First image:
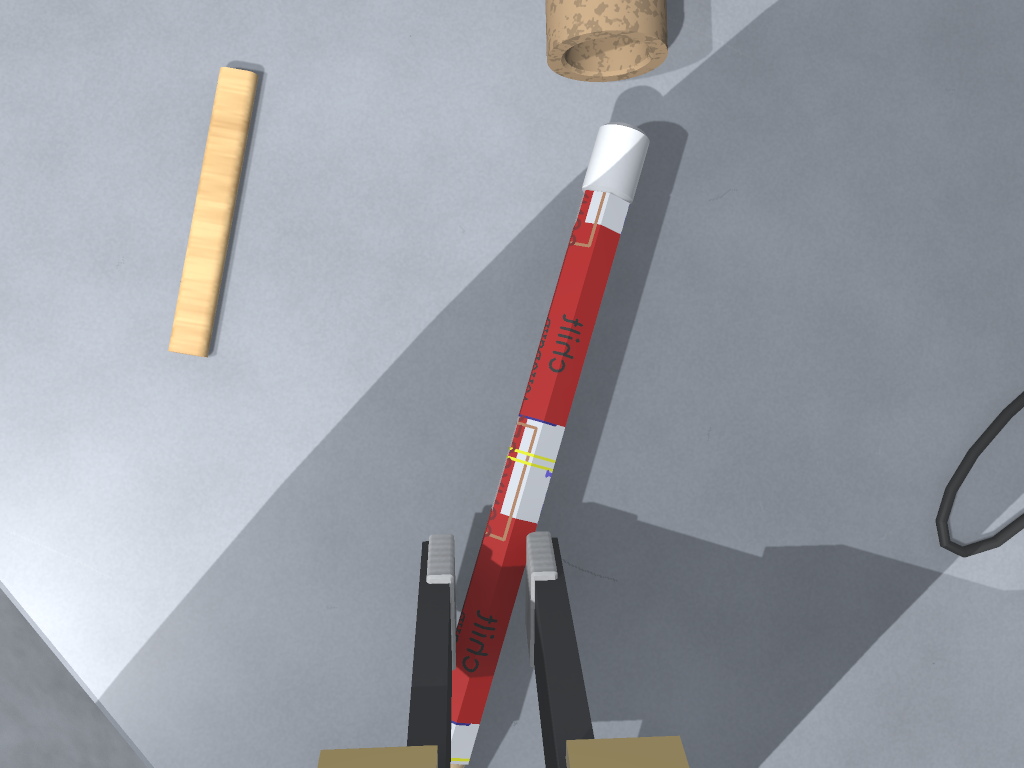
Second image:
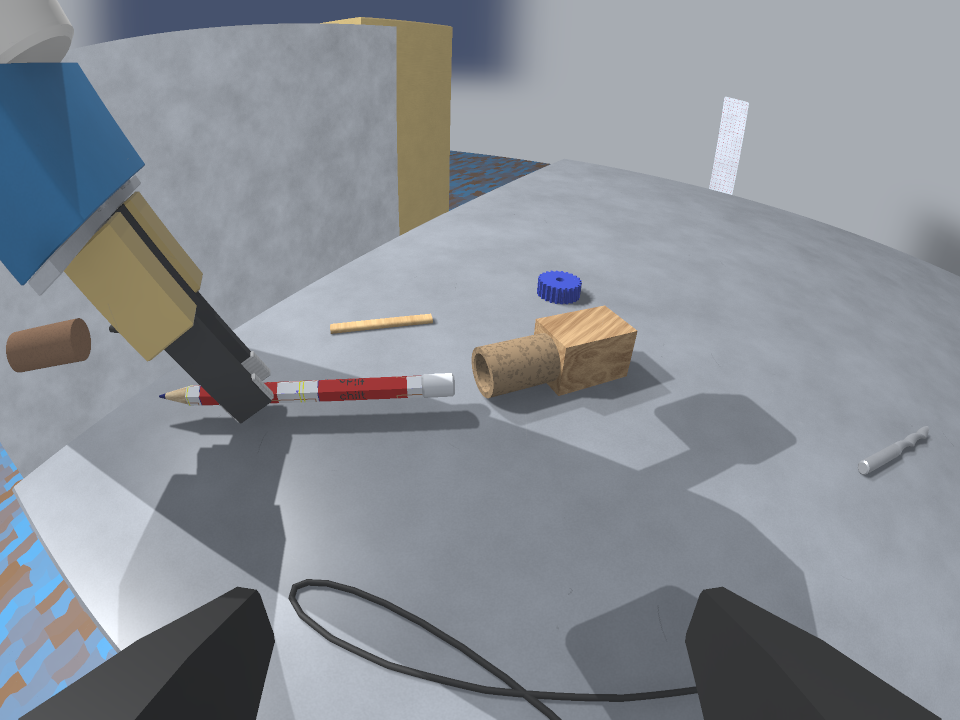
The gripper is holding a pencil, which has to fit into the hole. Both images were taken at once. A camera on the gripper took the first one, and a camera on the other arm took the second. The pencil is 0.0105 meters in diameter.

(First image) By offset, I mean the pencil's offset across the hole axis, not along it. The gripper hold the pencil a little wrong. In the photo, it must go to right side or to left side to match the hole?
Left side
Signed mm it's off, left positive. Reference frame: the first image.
-3.3 mm
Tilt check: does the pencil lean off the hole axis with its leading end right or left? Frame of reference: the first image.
right
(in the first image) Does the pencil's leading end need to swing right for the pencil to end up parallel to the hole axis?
no
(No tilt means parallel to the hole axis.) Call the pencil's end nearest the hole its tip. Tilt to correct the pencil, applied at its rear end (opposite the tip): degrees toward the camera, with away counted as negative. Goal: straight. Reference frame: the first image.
-3°
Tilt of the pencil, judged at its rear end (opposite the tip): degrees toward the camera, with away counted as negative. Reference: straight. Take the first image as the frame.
3°
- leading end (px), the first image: x=625, y=131
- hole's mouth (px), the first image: x=606, y=57
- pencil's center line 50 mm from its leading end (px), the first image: x=556, y=369
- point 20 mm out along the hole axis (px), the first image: x=609, y=155
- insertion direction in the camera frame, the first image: [-0.02, -1.00, 0.05]
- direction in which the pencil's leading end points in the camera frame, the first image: [0.28, -0.96, 0.06]
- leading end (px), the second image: x=454, y=384
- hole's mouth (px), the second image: x=482, y=372
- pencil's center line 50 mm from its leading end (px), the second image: x=343, y=389
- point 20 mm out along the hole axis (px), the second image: x=441, y=382
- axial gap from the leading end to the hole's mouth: 15.0 mm
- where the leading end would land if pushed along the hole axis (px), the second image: x=485, y=377
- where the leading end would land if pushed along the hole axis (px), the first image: x=623, y=58
